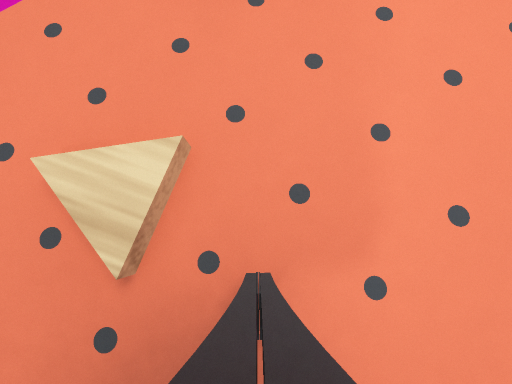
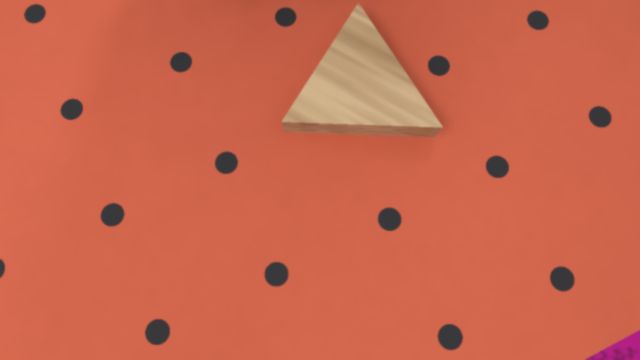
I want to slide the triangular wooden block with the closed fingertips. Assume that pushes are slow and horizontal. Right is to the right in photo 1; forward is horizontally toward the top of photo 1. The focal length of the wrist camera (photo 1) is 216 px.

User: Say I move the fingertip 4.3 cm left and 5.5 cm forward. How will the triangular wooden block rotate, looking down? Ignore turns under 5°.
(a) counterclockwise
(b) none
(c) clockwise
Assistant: a

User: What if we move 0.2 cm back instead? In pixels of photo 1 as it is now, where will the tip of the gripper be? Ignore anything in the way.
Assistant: [258, 296]

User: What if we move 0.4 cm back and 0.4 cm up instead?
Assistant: [258, 304]

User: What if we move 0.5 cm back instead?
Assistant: [258, 304]
